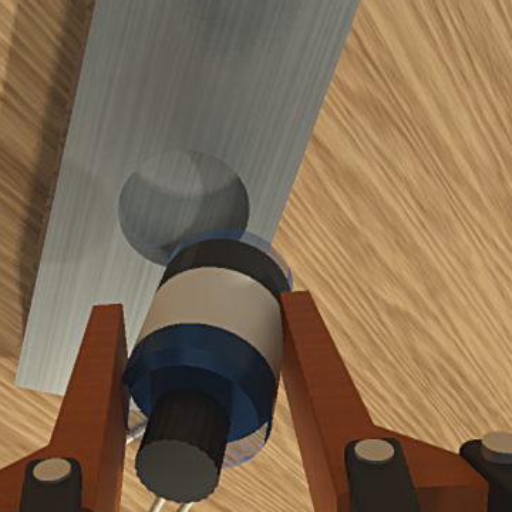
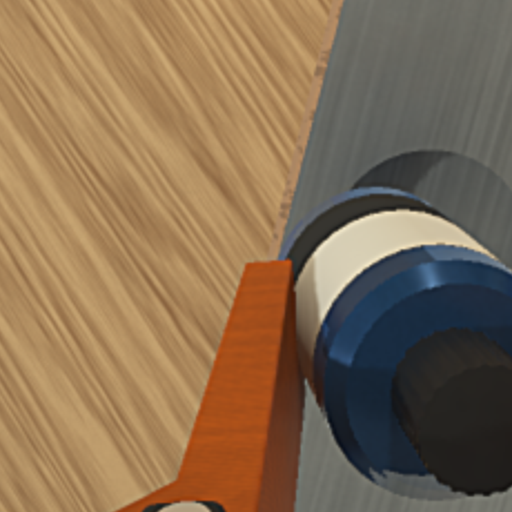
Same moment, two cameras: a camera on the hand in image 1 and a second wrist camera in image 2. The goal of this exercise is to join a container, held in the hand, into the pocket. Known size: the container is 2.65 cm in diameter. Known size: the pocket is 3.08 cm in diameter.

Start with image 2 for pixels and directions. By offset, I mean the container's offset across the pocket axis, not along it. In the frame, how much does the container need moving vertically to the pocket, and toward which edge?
2.4 mm, toward the bottom edge

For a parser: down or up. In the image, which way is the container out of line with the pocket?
up

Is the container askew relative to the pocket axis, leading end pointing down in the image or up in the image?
Down

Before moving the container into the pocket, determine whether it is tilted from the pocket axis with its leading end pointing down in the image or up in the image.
Down

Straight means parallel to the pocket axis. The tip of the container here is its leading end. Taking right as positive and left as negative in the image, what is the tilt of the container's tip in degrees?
-12.3°

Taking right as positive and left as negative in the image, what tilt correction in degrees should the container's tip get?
12.3°

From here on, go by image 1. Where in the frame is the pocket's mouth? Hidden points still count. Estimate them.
[183, 211]

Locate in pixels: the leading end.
[230, 279]

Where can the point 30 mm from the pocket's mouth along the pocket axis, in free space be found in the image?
[186, 278]

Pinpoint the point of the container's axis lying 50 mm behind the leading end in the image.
[183, 446]

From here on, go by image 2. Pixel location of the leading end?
[368, 280]

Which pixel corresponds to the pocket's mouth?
[429, 247]

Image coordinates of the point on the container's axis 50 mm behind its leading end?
[469, 409]

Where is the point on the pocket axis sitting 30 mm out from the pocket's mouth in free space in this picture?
[436, 306]

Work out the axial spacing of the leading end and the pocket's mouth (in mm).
26.3 mm

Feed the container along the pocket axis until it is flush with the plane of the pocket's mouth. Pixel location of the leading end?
[371, 231]

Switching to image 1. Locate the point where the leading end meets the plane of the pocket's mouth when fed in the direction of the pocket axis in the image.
[222, 221]
